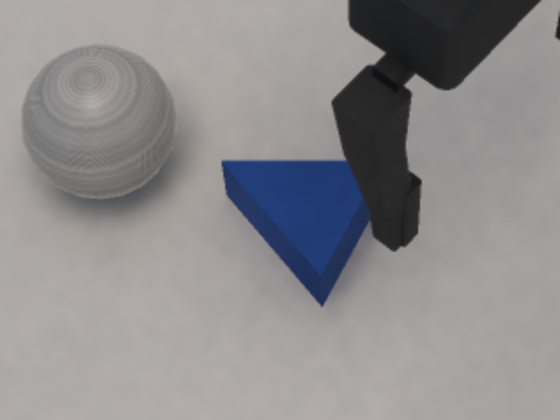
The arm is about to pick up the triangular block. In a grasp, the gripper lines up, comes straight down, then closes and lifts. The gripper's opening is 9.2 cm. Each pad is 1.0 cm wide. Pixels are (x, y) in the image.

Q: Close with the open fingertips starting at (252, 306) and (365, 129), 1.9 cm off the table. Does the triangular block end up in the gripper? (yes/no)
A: yes
